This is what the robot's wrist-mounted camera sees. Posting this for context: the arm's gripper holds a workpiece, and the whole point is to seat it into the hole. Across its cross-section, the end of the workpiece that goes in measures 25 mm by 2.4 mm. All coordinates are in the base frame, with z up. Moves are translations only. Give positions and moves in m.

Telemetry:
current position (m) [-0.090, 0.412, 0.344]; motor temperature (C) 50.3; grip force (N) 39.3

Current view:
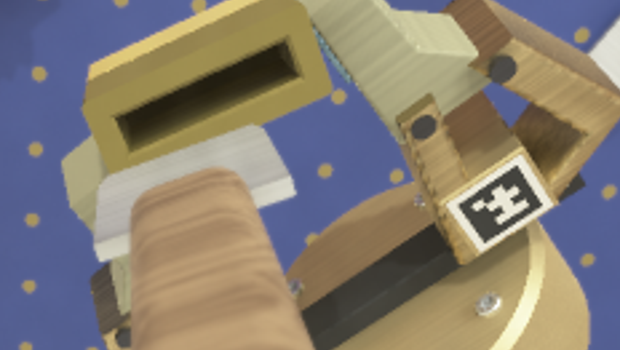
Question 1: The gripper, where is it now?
[-0.090, 0.412, 0.344]
